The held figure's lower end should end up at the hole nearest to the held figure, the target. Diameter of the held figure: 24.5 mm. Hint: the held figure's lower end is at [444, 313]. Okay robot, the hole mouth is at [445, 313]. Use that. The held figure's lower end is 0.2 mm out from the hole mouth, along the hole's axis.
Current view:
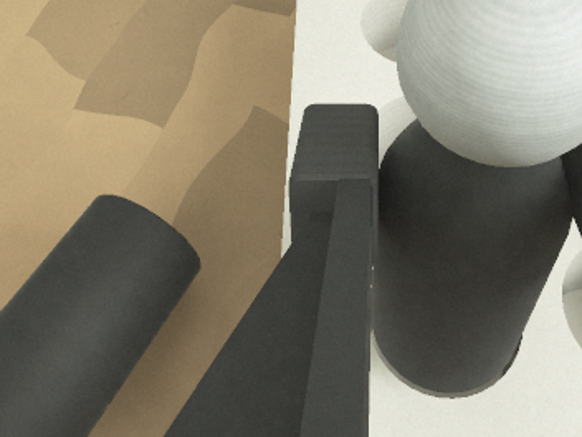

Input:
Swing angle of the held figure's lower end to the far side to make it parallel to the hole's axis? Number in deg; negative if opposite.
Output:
0
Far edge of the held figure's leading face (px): [460, 248]
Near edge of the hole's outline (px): [425, 394]
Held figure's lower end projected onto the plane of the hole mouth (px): [444, 313]
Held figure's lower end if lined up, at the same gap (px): [445, 313]
